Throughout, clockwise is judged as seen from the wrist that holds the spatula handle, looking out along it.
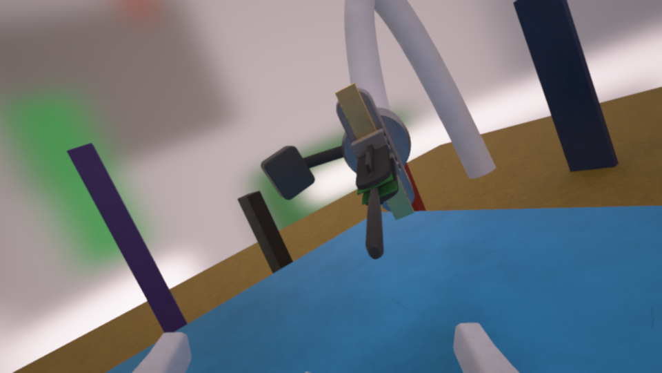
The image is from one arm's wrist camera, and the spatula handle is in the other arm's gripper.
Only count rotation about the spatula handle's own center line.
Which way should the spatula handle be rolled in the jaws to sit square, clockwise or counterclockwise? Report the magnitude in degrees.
5° clockwise

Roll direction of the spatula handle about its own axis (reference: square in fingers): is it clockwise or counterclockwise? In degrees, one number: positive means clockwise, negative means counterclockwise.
-5
